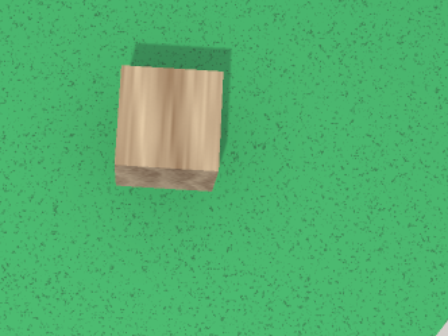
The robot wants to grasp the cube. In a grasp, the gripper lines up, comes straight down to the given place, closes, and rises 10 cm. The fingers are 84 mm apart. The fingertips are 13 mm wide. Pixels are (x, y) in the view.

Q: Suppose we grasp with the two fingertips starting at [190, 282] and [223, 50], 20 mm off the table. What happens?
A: It's held firmly, and lifts cleanly.
